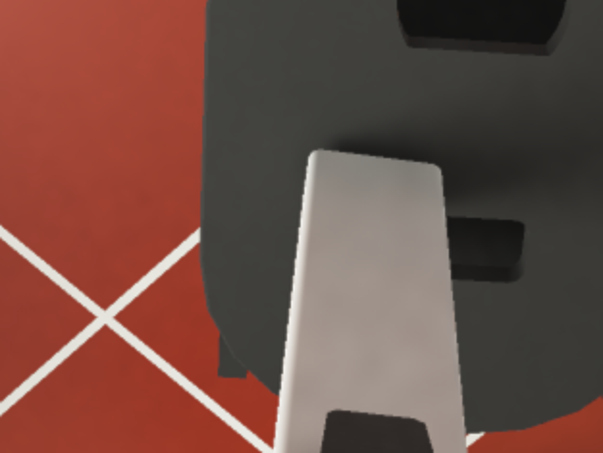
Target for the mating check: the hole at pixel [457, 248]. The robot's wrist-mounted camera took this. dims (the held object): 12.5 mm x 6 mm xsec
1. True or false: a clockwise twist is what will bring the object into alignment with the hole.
False

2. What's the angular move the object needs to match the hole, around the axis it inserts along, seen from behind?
4 degrees counterclockwise

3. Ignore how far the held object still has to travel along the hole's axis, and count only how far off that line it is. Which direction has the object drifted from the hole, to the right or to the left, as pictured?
It has drifted to the left.

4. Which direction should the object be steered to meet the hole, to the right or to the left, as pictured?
It should be steered to the right.

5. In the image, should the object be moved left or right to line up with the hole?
Right

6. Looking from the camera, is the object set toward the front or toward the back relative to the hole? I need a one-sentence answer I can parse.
It is set toward the front.

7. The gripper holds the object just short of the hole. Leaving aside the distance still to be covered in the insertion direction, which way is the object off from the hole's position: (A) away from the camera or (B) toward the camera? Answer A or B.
B
